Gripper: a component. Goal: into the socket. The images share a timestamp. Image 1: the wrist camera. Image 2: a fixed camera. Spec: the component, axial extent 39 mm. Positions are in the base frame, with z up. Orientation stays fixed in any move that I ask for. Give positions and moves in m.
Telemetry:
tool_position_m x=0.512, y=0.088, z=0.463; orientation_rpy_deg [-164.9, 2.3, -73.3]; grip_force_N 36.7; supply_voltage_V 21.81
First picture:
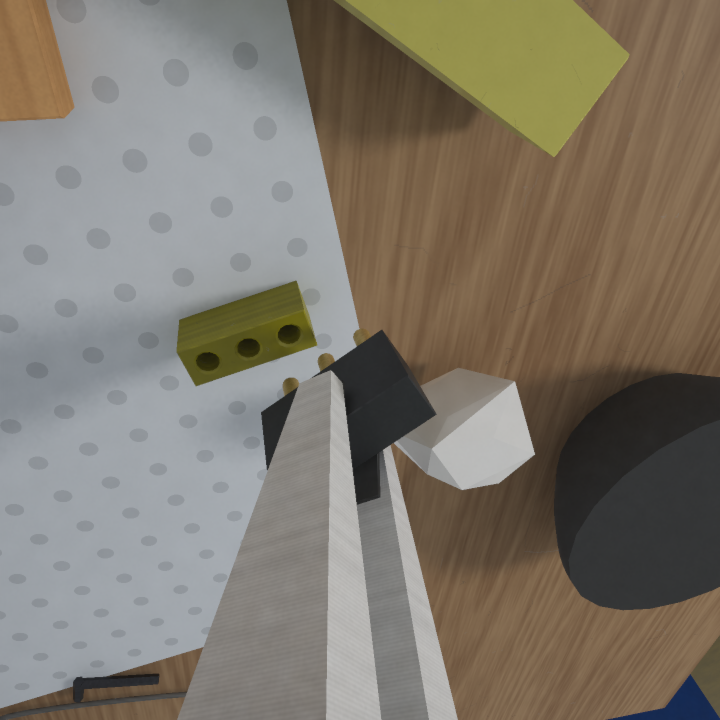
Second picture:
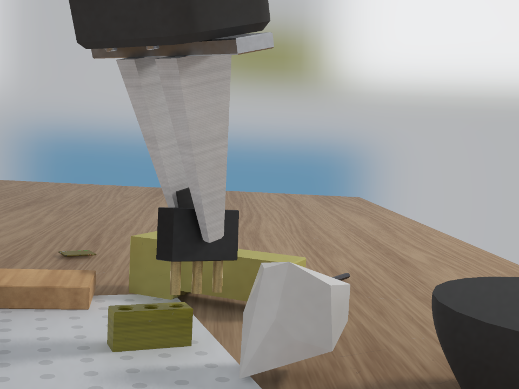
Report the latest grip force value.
36.7 N
